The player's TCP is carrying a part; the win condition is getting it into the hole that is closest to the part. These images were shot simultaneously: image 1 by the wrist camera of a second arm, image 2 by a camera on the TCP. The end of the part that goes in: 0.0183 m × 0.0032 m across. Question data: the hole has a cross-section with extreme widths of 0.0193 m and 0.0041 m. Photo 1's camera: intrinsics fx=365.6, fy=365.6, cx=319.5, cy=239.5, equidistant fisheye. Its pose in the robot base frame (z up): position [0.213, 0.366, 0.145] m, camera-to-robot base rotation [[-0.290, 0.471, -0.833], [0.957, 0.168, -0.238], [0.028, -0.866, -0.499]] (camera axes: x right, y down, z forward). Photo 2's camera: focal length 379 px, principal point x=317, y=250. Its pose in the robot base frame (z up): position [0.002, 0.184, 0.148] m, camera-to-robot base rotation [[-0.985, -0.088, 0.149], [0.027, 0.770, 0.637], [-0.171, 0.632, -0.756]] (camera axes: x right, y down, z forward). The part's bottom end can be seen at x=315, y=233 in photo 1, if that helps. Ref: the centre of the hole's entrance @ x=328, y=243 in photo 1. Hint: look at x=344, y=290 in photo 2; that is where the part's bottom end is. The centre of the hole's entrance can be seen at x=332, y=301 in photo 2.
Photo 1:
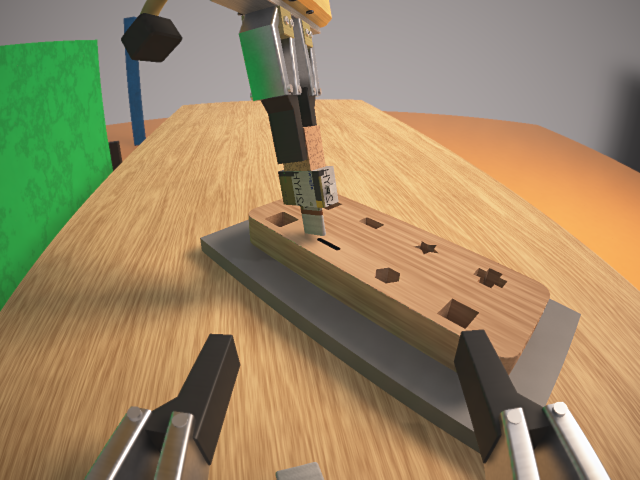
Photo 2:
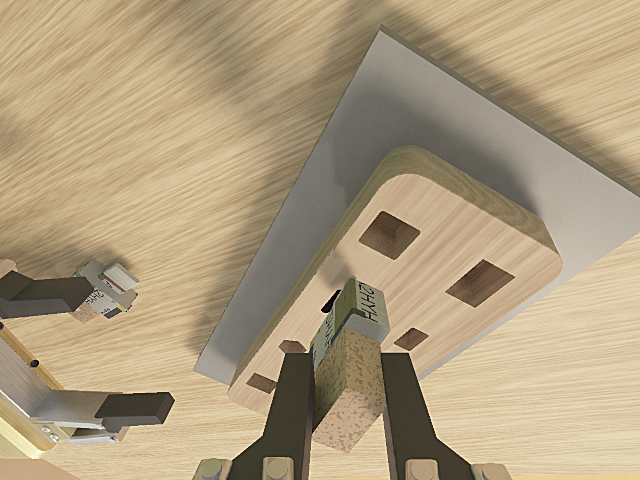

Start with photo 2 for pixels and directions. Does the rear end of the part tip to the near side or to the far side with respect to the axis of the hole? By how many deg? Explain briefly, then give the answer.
If it were straight, the part would be seen about 46° from end-on
It's seen about 33° from end-on
Its rear end leans 46 - 33 = 13° to the near side, so its tip points to the far side
Answer: Near side, 13°
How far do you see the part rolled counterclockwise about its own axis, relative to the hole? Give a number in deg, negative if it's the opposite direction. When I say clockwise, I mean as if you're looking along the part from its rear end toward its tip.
3
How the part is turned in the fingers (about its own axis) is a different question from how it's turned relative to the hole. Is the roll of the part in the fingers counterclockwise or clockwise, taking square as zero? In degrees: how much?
Clockwise, 29°
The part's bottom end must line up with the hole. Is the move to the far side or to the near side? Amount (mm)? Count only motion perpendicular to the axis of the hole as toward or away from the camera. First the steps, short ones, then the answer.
Photo 2: tip at x=344, y=290, hole at x=332, y=301
Photo 1: tip at x=315, y=233, hole at x=328, y=243
Let g be the gap along the axis, d the offset away from photo 2's camera, and s the offset to the right in photo 2
s ≈ 4.5 mm
In photo 2 it looks -5.8 mm out along the axis: 0.74 g + 0.67 d - 0.01 s = -5.8
In photo 1 it looks 6.2 mm out along the axis: 0.86 g - 0.18 d + 0.47 s = 6.2
Solving: g = 2.4 mm, d = -11.2 mm
Answer: Far side, 11.2 mm
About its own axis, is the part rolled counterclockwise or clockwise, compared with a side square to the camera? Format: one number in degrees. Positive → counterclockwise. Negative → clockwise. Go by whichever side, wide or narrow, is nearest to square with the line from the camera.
-29
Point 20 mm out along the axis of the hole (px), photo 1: x=329, y=215
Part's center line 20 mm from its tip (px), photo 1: x=310, y=204
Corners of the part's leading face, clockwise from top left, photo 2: x=350, y=274, x=356, y=277, x=338, y=306, x=332, y=303
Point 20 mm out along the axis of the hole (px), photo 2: x=326, y=335
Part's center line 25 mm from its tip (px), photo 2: x=345, y=326
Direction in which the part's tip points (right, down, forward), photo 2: [0.05, -0.45, 0.89]
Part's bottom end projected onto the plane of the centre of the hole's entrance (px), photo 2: x=345, y=287
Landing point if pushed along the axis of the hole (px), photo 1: x=315, y=237
